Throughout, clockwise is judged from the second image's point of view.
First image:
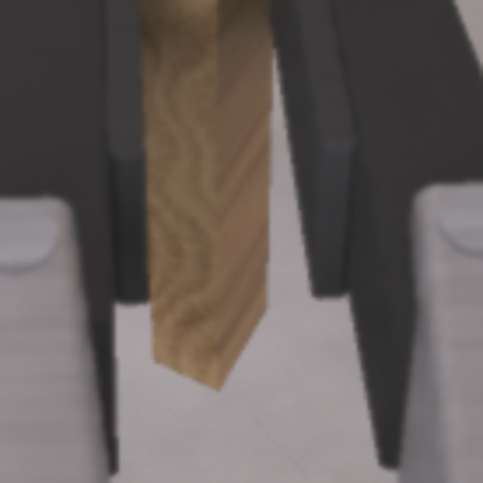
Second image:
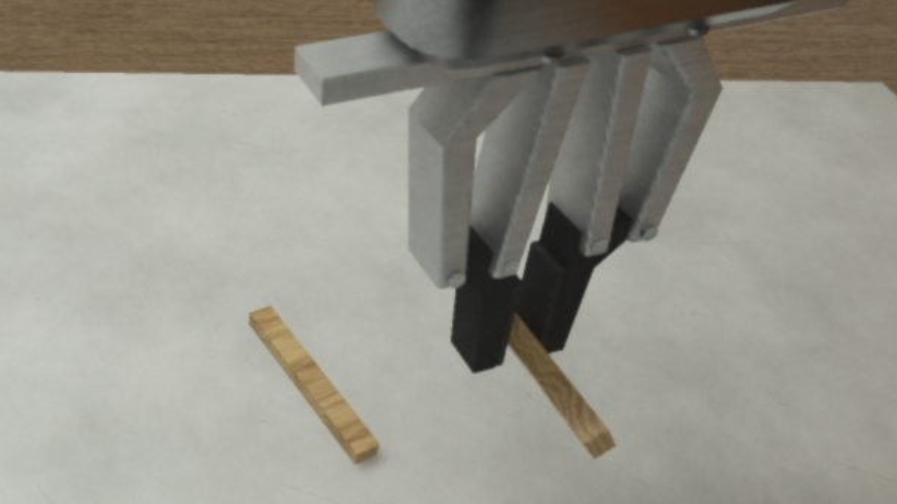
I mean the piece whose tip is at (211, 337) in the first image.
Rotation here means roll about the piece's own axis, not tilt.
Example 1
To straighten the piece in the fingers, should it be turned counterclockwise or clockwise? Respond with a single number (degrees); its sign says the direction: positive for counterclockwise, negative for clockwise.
-31
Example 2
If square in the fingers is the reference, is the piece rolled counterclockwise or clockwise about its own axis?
Counterclockwise
